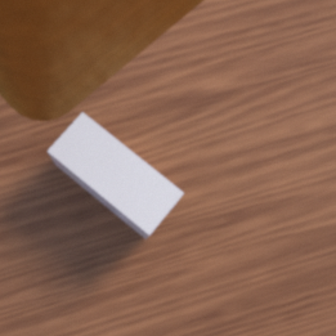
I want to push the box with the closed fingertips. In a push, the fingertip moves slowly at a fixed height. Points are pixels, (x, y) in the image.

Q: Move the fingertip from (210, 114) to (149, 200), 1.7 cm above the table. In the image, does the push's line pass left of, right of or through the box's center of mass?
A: Right of it

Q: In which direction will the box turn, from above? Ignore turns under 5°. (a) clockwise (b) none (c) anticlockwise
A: a
